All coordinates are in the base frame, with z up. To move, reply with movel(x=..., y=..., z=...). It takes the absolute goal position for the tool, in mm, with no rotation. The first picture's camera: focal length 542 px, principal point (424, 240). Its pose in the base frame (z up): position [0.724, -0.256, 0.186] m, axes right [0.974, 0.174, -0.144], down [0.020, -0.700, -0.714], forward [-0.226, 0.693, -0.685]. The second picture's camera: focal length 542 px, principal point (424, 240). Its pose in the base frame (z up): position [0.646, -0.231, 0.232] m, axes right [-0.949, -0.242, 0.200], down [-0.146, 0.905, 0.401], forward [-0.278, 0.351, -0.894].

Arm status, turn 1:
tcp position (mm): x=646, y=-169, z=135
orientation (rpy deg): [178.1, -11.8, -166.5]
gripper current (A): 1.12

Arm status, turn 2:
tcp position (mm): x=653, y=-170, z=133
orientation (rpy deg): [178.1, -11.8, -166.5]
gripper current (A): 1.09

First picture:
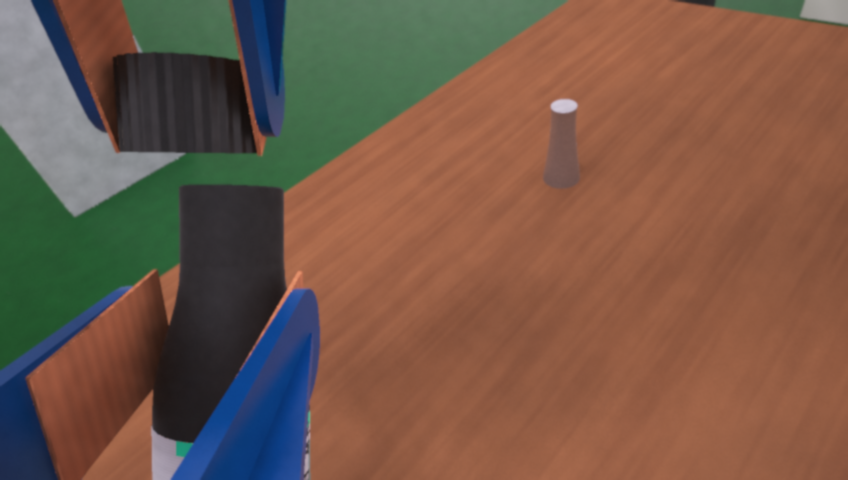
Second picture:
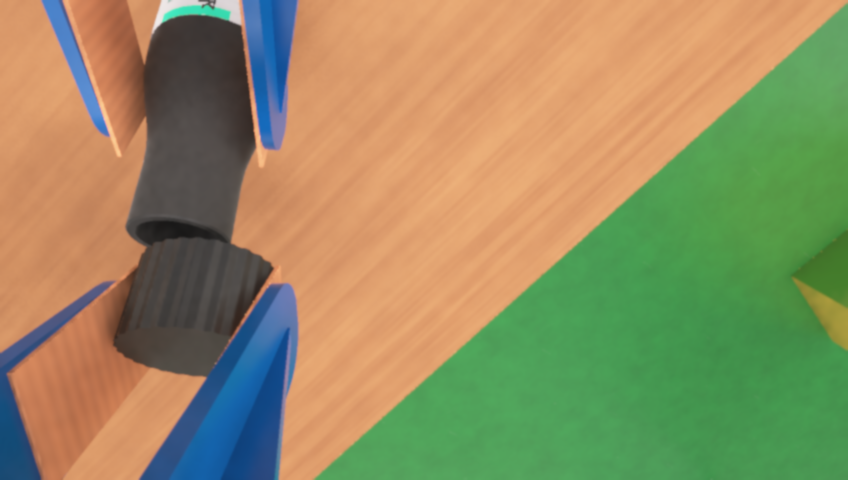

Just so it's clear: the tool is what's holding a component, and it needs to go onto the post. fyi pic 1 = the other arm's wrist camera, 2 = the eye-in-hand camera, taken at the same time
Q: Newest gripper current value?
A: 1.09 A
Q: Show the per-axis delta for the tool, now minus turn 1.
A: x=7, y=-1, z=-2
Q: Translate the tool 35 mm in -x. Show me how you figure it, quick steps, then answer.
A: Now at x=653, y=-170, z=133
Move by x=-35, y=0, z=0
x: 653 - 35 = 618
y: -170 + 0 = -170
z: 133 + 0 = 133
So: movel(x=618, y=-170, z=133)
